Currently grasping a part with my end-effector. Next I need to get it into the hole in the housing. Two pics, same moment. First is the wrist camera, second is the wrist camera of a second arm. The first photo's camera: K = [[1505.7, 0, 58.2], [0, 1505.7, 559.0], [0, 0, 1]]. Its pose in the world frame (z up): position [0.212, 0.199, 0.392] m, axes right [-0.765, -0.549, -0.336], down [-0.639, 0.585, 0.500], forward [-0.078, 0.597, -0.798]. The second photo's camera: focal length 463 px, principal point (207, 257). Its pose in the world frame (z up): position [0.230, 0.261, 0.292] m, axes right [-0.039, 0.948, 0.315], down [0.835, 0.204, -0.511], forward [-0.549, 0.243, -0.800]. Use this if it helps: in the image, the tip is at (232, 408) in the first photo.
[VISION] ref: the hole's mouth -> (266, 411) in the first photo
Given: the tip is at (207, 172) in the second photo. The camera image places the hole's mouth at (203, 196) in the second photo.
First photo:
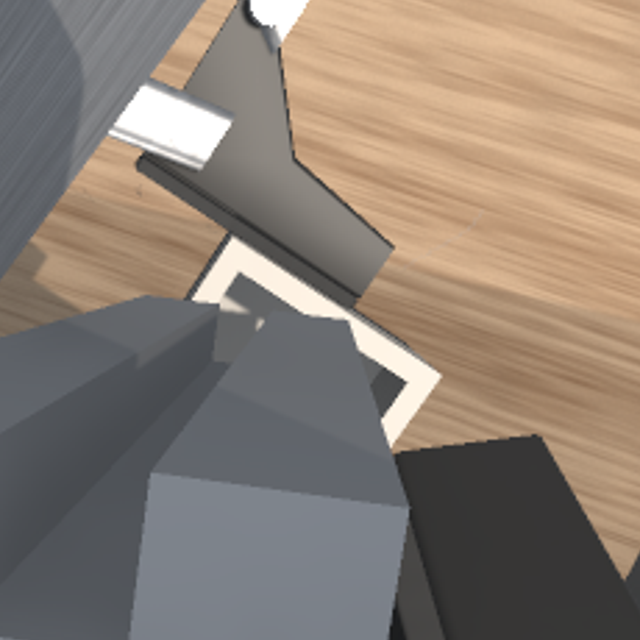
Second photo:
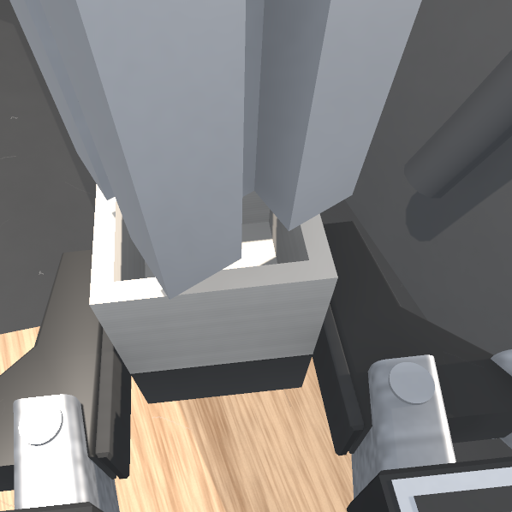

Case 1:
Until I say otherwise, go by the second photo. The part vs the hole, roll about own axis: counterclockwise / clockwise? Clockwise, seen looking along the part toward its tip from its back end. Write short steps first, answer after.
Across its tip, its midline runs from (118, 219) to (289, 130)
Matched to the hole, that would run from (108, 183) to (307, 162)
So it's rolled about 26° counterclockwise
Answer: Counterclockwise
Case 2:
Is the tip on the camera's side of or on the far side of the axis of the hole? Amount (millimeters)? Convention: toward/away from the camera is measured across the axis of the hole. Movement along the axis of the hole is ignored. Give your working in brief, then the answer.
Tip at (207, 172), hole at (203, 196)
Gap along the axis ≈ 7.9 mm
Pushed straight in, it lands at (212, 221)
Its miss has a component of 25.4 px towards the camera
Scale that way ≈ 6.65 px/mm
Offset = 25.4 / 6.65 = 3.8 mm
Answer: 3.8 mm to the camera's side
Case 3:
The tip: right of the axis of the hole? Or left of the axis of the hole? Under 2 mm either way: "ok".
ok
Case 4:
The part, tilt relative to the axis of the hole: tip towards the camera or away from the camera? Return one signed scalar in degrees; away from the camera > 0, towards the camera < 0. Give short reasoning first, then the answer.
Tip at (207, 172)
10 mm back along its center line: (201, 93)
If it were straight, that would be at (200, 87)
The difference has a component of 5.9 px towards the camera
At about 7.75 px/mm, that's 5.9 / 7.75 = 0.8 mm
Its back end leans asin(0.8 / 10) = 5° that way, so its tip points away from the camera
Answer: 5
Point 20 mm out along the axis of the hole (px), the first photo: (271, 443)
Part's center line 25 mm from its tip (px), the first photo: (214, 439)
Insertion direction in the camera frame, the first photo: [0.11, -0.24, 0.96]
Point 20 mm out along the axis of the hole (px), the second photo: (185, 37)
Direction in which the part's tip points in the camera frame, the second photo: [0.06, 0.49, 0.87]
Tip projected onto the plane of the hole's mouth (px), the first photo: (231, 397)
